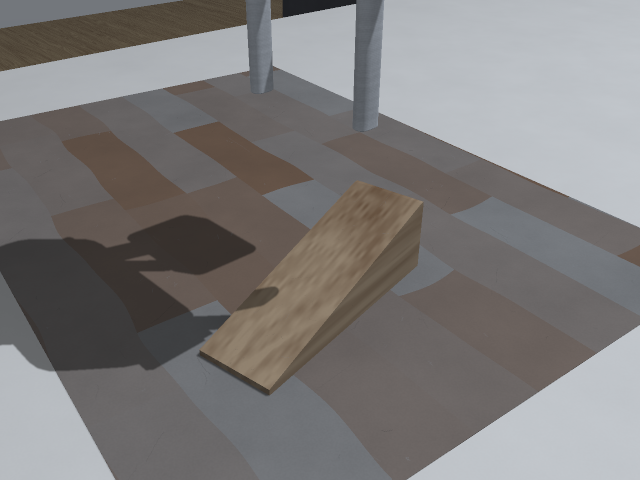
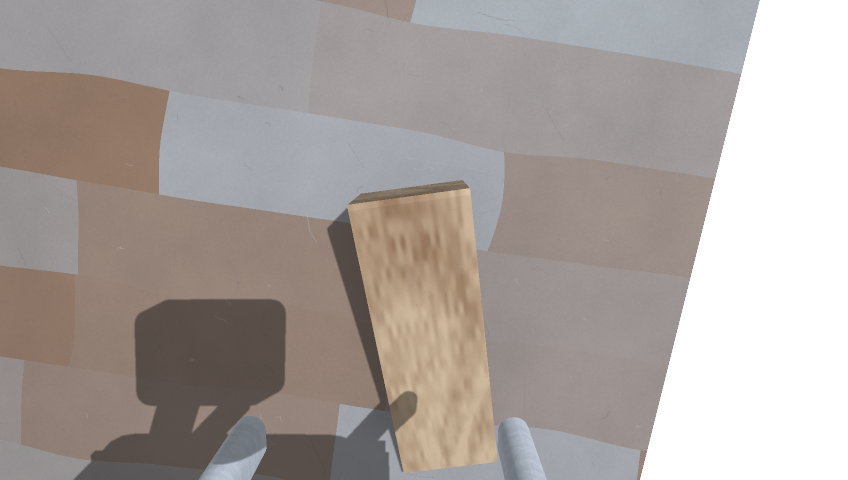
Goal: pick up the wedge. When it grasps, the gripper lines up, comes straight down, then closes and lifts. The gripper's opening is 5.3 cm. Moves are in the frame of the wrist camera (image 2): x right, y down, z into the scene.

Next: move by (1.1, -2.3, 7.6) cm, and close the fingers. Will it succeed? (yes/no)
yes

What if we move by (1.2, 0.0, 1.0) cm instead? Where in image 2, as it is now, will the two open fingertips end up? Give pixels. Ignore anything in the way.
(327, 422) and (542, 424)

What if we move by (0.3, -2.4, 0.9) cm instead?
(287, 324) and (503, 325)

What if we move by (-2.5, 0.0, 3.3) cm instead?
(213, 397) and (397, 398)

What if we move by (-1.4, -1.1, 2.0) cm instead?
(236, 368) and (435, 369)
